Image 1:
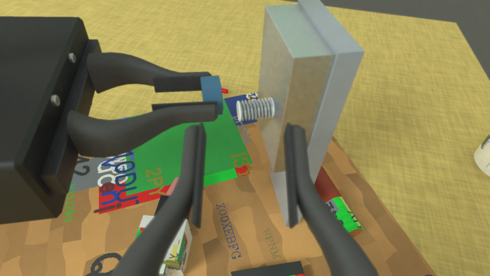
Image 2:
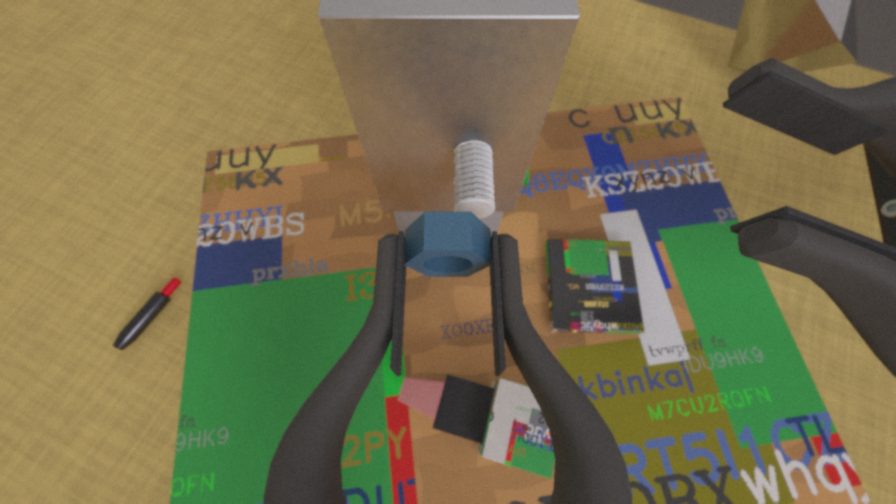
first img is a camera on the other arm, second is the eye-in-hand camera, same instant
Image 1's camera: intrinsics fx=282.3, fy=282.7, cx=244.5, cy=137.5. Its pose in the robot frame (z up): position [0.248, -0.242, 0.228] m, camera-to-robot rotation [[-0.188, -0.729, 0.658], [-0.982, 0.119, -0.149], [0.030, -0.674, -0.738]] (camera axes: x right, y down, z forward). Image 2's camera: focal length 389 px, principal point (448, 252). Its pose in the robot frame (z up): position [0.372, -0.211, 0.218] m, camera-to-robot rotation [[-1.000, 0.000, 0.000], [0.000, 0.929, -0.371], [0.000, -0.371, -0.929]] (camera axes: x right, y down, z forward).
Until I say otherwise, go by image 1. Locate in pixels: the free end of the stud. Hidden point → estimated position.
(238, 111)

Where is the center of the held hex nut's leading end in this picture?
(220, 95)

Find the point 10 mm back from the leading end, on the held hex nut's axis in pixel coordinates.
(203, 97)

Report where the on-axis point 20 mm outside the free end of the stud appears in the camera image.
(202, 114)

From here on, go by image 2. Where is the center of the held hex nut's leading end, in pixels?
(447, 228)

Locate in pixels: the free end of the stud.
(474, 210)

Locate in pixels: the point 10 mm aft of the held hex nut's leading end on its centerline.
(447, 264)

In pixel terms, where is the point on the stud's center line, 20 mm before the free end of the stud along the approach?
(476, 277)

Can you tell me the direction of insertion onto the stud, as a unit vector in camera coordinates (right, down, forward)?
[0.00, -0.93, 0.37]

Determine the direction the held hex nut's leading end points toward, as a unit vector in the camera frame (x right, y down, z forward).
[0.00, -0.93, 0.37]

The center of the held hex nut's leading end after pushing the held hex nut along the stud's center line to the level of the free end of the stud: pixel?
(447, 199)

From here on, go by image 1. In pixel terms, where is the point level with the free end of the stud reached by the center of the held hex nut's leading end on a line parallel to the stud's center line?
(235, 93)

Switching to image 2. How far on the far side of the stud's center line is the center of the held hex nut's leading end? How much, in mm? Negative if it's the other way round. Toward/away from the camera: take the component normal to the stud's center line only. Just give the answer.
-7

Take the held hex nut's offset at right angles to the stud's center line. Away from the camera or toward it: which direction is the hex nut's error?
Toward the camera.

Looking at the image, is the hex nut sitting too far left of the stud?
Yes

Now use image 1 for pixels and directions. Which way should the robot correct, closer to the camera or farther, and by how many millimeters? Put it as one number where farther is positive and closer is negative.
-1 mm

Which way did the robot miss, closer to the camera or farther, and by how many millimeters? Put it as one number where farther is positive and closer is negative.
+1 mm
